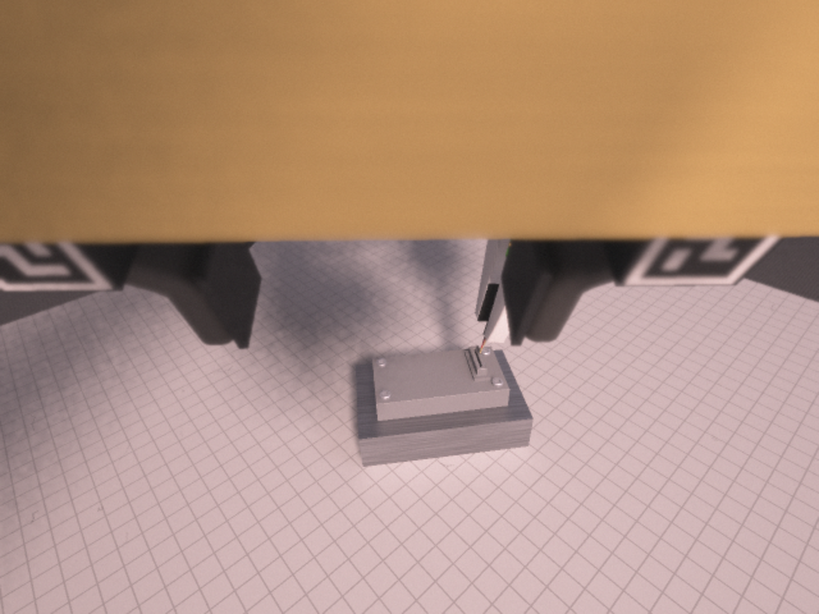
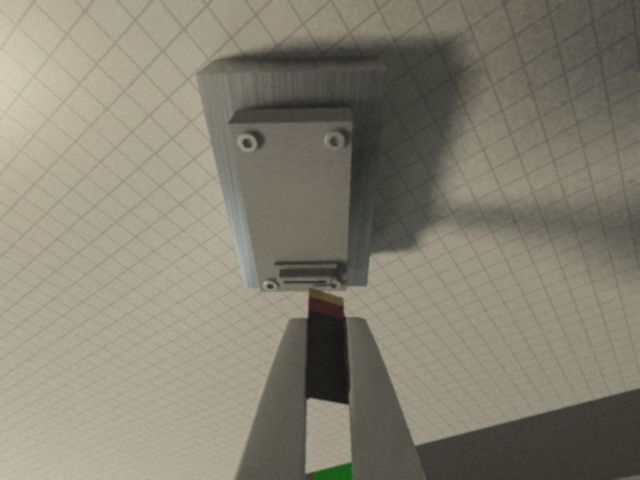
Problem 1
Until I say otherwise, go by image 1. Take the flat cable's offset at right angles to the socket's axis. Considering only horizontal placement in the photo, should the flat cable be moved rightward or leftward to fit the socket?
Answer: It should be moved leftward.
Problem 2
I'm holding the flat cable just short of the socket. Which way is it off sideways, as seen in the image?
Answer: Right.
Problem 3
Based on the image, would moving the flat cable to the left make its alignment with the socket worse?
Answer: No
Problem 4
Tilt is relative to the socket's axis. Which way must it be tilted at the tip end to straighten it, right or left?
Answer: right
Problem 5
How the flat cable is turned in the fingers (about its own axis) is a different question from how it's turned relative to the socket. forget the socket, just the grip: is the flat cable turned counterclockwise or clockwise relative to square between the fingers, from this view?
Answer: clockwise
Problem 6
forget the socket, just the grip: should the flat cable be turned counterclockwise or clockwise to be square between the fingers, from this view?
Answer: counterclockwise
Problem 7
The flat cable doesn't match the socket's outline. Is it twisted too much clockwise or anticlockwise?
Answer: clockwise
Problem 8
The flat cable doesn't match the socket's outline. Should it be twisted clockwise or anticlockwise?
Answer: anticlockwise
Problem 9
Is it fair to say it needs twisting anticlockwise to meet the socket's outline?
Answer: Yes
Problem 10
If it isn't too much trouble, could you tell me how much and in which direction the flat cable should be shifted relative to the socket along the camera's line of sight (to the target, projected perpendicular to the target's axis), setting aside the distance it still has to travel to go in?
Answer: 9.4 mm toward the camera
